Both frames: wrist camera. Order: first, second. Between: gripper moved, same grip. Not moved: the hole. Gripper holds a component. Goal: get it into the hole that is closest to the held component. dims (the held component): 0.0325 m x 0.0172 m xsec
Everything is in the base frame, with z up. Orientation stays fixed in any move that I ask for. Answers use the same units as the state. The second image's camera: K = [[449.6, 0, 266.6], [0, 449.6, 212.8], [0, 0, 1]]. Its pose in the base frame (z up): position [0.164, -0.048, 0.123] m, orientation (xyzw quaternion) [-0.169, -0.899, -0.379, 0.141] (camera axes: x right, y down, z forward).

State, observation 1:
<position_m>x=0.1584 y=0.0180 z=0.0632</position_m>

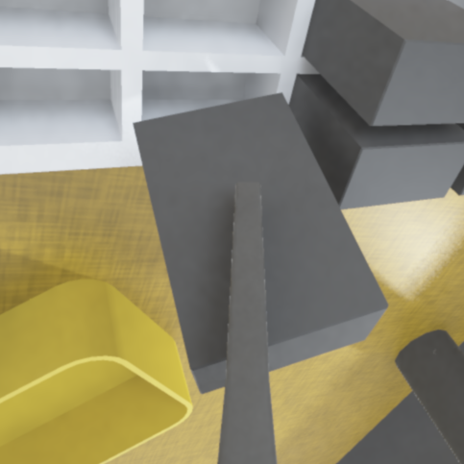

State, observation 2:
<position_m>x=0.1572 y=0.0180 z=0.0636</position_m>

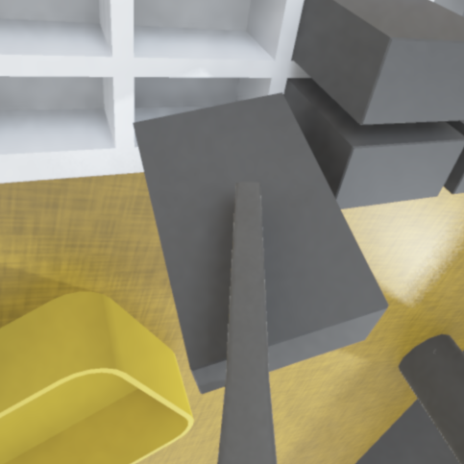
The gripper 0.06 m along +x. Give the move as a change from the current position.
x=0.0600 y=0.0000 z=0.0000

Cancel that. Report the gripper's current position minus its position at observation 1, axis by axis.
x=-0.0012 y=0.0000 z=0.0004

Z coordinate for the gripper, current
0.0636
